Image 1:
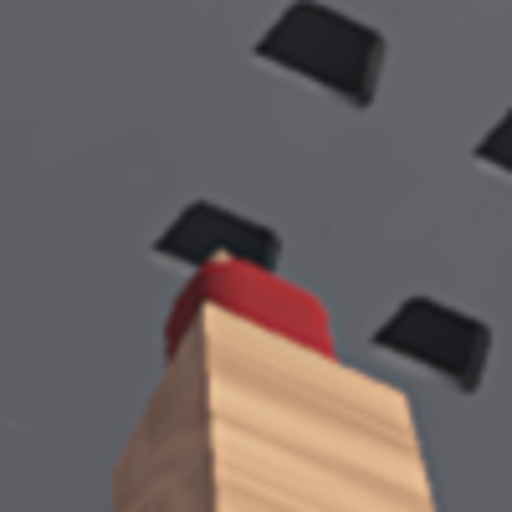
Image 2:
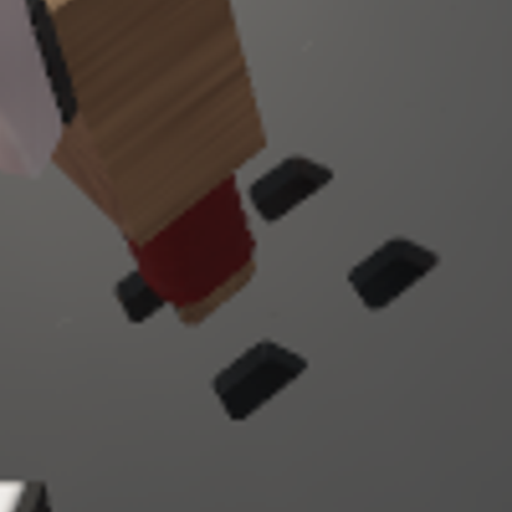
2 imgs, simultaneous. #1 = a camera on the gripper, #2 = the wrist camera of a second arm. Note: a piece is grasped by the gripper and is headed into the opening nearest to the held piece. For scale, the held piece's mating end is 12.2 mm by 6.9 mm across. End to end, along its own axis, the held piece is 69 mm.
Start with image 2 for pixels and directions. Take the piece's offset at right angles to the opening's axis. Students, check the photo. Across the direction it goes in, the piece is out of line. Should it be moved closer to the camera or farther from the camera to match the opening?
Closer
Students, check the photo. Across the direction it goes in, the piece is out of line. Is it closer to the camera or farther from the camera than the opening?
Farther
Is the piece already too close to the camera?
No
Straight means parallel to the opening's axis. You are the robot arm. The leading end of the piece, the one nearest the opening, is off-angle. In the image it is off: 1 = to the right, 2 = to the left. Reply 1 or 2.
1
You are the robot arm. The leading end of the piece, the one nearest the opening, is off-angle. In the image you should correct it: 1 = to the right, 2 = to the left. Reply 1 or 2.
2
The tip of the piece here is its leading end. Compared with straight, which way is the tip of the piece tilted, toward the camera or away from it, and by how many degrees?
Away from the camera, 5°
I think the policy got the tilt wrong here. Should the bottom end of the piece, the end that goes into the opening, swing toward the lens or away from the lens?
toward
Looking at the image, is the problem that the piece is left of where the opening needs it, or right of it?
It's left of it.
